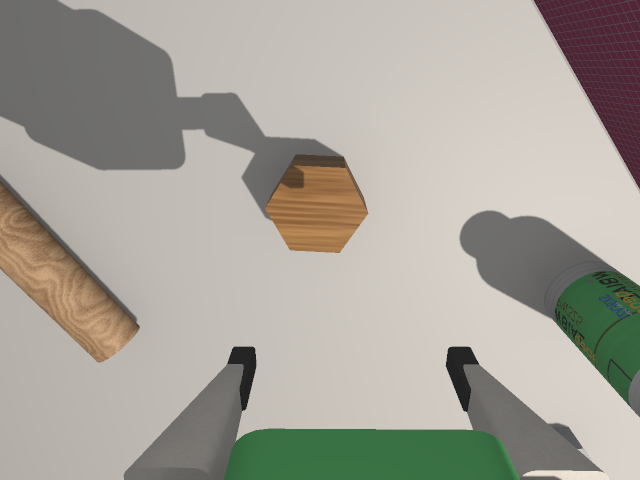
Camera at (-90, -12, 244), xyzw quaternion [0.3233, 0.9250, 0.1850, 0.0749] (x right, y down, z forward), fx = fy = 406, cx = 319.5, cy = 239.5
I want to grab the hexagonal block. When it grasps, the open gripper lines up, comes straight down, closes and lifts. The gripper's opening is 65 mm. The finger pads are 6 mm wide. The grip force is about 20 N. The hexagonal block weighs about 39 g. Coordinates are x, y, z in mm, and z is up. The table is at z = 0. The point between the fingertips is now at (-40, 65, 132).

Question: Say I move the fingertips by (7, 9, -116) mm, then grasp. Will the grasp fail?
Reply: Yes.

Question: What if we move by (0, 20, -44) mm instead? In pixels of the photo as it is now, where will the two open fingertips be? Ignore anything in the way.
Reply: (301, 321) and (443, 321)

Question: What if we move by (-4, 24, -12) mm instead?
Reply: (311, 370) and (480, 371)
